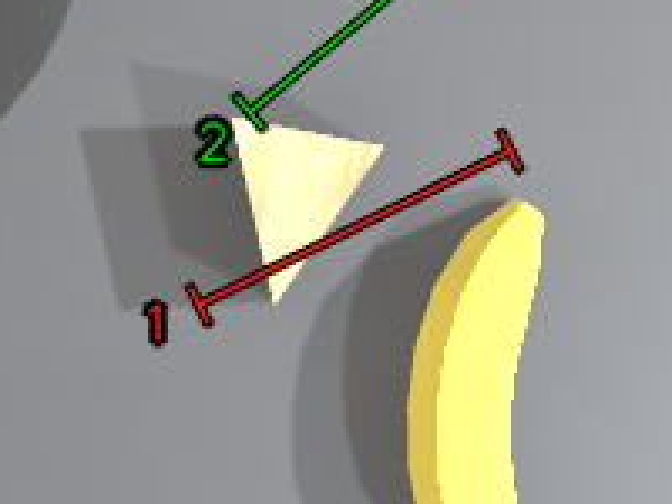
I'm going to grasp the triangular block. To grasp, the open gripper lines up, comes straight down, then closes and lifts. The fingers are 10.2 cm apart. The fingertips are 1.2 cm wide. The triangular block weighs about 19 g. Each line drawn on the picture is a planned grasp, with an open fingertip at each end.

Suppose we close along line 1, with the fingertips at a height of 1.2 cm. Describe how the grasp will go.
It's held firmly, and lifts cleanly.
